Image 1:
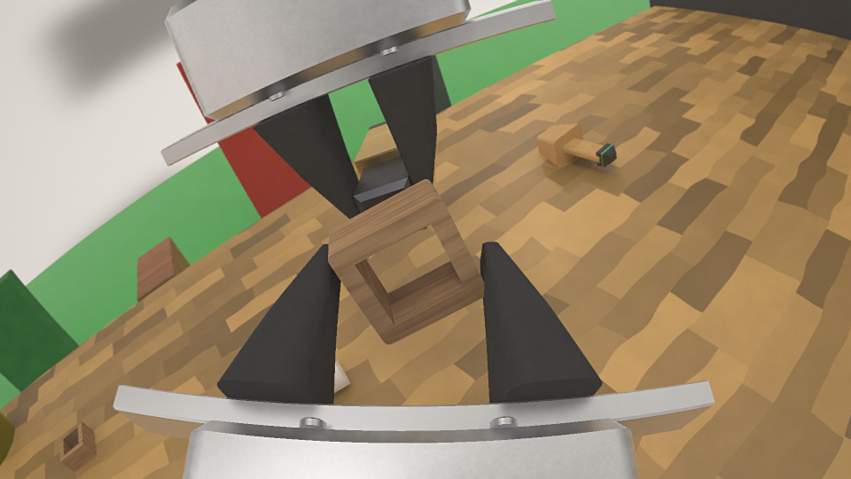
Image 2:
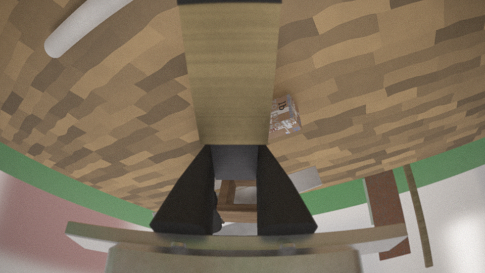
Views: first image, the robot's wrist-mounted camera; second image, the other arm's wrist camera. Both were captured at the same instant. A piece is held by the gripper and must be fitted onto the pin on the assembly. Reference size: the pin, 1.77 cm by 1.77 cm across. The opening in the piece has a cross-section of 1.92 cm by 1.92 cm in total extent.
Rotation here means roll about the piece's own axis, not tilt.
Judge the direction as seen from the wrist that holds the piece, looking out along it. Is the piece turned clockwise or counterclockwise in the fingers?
counterclockwise
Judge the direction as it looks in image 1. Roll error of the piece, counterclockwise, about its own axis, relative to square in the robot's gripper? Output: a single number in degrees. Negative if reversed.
25.5
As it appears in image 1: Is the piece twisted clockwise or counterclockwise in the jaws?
counterclockwise
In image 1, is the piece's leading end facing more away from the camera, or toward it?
away
